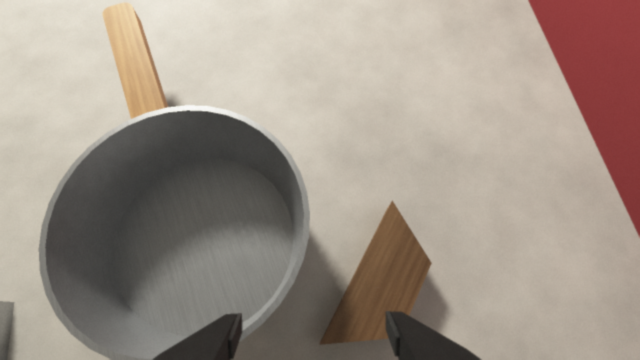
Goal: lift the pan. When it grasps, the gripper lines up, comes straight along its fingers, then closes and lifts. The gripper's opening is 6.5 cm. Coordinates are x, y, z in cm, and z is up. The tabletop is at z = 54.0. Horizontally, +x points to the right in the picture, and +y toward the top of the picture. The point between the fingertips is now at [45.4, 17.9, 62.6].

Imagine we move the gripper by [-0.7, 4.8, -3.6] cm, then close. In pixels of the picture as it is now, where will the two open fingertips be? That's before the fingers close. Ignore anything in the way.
[248, 235] and [358, 234]

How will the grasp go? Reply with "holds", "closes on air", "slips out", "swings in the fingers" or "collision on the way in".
swings in the fingers

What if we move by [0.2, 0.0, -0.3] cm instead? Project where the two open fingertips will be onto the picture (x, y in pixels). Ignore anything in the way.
[247, 321] and [388, 319]

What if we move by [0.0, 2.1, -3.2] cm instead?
[255, 280] and [372, 279]
